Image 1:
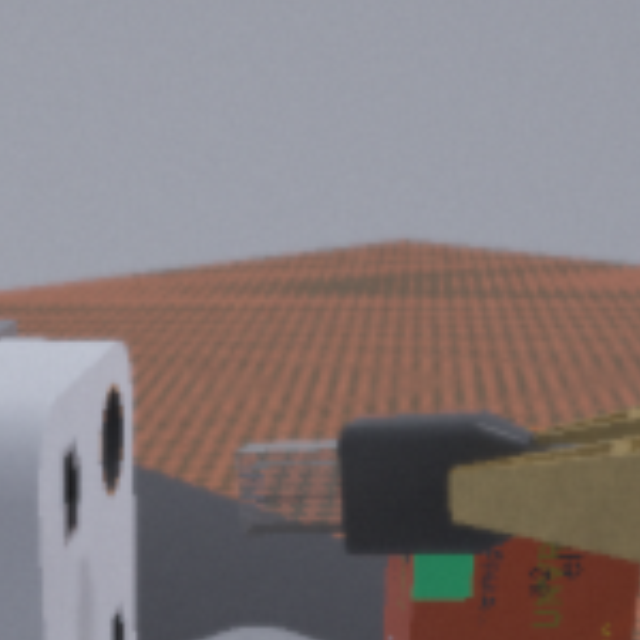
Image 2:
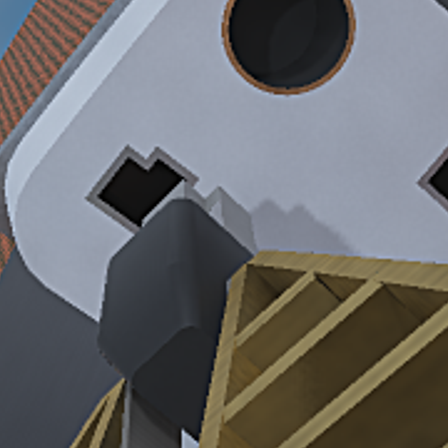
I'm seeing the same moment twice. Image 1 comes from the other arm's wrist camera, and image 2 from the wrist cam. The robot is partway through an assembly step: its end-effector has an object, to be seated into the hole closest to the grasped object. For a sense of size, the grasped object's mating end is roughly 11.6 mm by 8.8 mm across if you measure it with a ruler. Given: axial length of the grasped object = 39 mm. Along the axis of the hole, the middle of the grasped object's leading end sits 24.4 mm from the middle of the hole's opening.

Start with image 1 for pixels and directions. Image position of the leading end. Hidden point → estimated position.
[244, 488]
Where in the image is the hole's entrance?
[70, 492]
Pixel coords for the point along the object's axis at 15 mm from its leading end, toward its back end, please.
[350, 486]
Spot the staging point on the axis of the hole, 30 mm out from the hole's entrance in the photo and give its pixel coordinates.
[282, 499]
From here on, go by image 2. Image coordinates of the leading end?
[200, 232]
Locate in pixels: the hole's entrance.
[146, 201]
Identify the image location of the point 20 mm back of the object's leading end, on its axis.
[203, 303]
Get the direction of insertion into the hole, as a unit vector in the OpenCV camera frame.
[-0.24, -0.47, 0.85]
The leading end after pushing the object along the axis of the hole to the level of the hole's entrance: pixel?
[159, 181]
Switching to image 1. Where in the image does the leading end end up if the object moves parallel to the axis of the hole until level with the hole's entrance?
[75, 483]
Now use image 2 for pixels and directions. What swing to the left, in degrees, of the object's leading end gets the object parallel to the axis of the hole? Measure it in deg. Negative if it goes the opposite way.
12
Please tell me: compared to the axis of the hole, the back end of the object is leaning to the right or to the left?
left
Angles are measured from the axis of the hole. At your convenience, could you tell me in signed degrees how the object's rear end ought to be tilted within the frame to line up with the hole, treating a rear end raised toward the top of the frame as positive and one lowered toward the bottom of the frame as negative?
+4°
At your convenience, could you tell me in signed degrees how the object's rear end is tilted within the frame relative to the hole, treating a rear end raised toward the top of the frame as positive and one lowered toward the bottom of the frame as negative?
-4°
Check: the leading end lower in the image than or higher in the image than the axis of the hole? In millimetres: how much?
higher, 3 mm
